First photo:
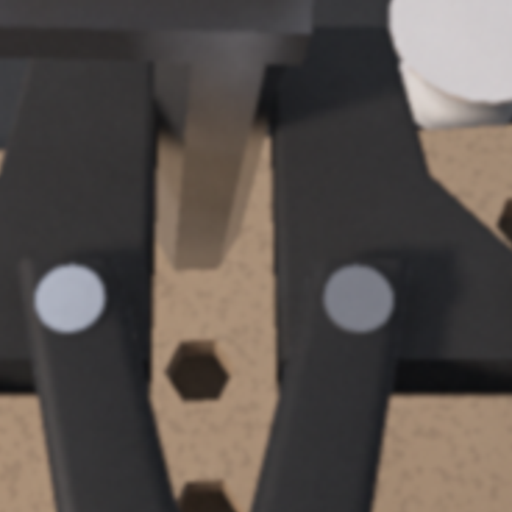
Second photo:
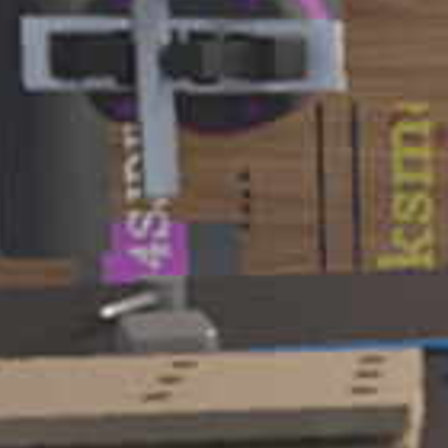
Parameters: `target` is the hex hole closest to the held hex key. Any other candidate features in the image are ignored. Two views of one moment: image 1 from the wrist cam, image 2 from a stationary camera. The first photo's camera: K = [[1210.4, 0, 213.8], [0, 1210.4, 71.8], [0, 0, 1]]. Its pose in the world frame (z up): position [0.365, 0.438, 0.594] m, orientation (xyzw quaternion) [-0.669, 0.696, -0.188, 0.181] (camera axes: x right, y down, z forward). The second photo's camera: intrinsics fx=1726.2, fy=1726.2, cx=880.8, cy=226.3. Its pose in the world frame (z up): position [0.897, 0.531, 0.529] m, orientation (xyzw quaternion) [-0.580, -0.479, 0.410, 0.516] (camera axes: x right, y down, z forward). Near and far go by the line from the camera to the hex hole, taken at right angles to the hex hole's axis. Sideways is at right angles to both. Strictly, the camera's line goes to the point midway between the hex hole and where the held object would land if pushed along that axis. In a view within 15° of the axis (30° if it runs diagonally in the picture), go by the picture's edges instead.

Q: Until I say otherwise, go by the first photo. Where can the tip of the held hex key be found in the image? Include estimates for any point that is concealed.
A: (195, 233)
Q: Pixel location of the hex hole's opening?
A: (199, 370)
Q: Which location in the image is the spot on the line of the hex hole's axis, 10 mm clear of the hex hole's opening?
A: (198, 348)
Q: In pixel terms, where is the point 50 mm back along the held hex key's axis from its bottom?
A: (223, 39)
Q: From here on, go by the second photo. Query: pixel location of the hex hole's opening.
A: (167, 380)
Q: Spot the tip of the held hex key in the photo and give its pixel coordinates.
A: (159, 196)
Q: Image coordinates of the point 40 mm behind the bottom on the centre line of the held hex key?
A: (150, 45)
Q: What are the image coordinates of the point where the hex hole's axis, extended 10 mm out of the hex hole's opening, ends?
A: (165, 343)
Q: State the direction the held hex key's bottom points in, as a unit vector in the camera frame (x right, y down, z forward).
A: [0.05, 1.00, 0.02]
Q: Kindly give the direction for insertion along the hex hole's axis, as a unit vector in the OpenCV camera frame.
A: [-0.02, 0.99, 0.13]
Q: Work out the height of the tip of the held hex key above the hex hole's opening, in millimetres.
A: 49 mm
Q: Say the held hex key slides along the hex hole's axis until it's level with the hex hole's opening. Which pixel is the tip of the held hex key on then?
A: (166, 380)
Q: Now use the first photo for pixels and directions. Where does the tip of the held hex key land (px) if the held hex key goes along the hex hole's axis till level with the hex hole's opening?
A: (200, 368)
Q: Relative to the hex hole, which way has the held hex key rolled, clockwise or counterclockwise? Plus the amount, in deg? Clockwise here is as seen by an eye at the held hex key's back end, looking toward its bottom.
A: clockwise, 3.2°
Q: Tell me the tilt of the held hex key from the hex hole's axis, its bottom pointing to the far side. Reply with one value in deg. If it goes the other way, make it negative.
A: +7.3
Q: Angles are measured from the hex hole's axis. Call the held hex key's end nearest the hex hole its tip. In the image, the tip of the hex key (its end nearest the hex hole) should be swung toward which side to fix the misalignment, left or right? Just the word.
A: right
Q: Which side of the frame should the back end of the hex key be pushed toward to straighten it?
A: Left
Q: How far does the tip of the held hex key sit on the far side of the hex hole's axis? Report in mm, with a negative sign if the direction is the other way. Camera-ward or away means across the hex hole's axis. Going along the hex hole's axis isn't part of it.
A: 0
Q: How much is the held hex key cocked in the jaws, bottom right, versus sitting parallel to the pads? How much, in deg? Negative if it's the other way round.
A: -3.0
